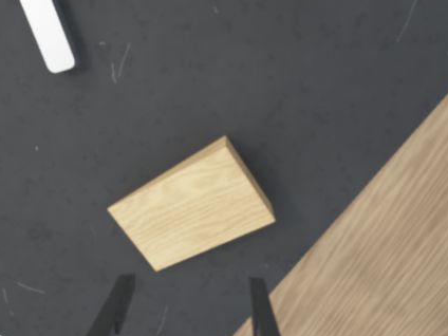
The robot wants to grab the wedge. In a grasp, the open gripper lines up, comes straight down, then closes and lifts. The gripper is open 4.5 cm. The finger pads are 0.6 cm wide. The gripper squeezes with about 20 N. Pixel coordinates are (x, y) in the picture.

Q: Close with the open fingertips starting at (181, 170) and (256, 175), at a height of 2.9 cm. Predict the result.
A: The fingers miss it, and close on air.
